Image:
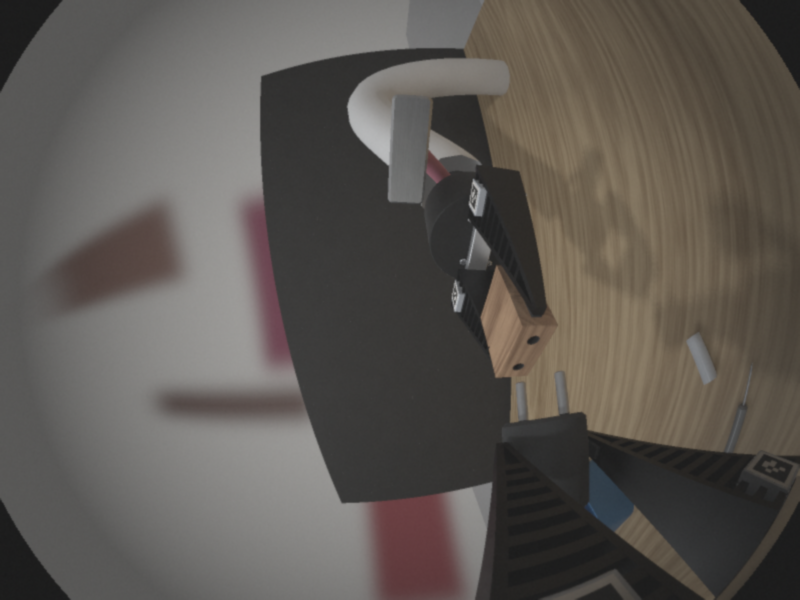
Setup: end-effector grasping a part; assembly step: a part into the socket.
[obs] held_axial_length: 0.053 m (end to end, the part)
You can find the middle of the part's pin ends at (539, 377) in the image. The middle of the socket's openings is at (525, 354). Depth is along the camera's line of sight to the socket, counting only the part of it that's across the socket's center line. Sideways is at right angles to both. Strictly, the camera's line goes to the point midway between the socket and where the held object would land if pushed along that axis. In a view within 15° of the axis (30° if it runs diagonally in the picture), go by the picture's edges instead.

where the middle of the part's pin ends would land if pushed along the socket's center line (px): (529, 348)

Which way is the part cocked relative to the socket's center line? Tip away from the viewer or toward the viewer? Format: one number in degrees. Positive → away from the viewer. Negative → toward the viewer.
-18.0

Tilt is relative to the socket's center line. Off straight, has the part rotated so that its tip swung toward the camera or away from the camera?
Toward the camera
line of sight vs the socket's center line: 57.4°

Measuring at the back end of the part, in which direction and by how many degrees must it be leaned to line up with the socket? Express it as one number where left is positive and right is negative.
-11.2°

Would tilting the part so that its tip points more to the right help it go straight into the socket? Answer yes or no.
no

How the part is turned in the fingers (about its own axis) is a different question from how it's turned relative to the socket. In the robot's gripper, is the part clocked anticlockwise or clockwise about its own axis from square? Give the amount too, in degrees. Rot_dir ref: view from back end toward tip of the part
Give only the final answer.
clockwise, 29.1°
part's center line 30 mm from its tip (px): (545, 451)

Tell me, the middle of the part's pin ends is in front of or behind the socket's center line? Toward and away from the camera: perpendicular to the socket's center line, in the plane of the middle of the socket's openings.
in front

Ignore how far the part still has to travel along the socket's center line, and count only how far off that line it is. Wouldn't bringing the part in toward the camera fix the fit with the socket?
No

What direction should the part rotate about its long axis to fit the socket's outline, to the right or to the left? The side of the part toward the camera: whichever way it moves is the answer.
left

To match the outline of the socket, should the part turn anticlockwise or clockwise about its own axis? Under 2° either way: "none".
anticlockwise

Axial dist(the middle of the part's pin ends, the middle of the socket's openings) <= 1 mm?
no
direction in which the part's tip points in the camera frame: [0.02, -0.88, 0.47]
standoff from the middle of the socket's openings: 15.0 mm
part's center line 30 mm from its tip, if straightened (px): (559, 446)
